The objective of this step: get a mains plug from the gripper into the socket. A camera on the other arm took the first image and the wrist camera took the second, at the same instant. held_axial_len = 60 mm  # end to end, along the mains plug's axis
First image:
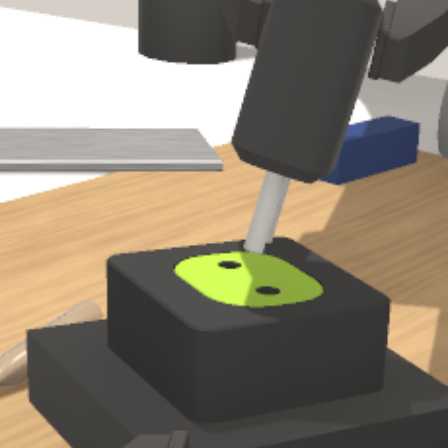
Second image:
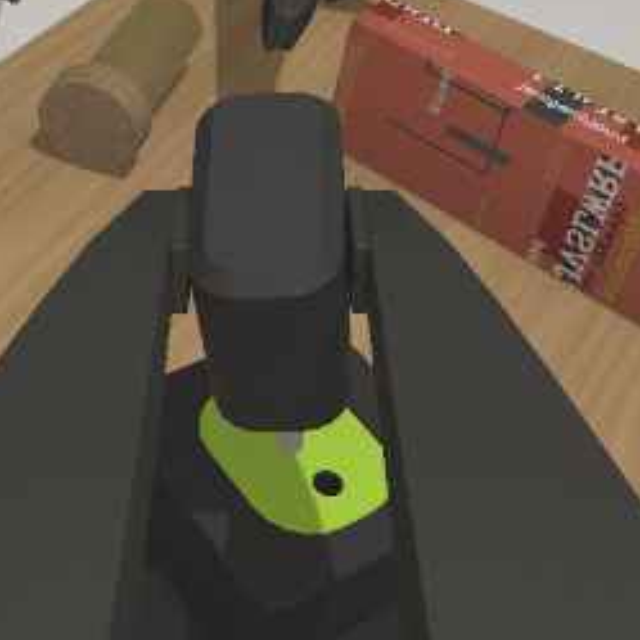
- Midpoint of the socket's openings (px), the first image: (248, 277)
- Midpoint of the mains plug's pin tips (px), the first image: (257, 246)
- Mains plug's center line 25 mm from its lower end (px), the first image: (290, 139)
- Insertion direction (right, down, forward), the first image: [-0.08, 0.89, 0.45]
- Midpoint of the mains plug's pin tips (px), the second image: (292, 397)
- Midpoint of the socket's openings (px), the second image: (296, 446)
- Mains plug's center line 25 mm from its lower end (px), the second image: (282, 316)
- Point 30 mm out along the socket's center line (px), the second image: (327, 330)
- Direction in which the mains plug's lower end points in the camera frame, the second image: [0.08, 0.63, 0.77]
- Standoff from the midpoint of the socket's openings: 8.9 mm
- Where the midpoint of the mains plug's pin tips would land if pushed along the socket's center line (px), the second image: (283, 429)
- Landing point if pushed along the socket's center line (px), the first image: (256, 283)
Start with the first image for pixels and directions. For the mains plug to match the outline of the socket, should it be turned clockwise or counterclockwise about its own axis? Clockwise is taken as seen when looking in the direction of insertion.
Counterclockwise
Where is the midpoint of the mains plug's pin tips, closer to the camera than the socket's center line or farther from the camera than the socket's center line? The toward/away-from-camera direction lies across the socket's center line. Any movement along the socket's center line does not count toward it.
Closer
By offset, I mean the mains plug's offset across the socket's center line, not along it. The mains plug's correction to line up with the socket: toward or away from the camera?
Away
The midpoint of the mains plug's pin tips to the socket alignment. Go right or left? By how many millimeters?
1.8 mm left
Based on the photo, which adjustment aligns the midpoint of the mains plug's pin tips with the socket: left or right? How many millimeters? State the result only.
1.8 mm left
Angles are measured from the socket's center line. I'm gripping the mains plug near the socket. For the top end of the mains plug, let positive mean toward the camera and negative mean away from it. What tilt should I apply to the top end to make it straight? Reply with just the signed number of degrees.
9
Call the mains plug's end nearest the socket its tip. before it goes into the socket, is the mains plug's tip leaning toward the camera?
yes
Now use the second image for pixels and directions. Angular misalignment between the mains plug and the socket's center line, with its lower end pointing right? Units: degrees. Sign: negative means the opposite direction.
11
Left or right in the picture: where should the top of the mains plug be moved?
Right
